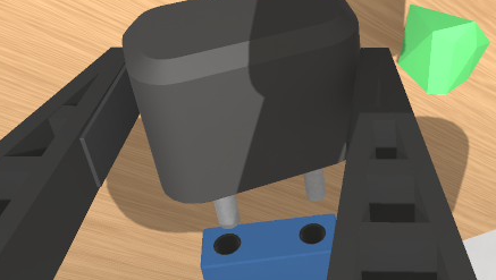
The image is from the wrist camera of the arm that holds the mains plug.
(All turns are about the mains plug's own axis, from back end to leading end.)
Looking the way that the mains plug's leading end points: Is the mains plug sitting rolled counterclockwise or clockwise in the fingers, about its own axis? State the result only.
Counterclockwise
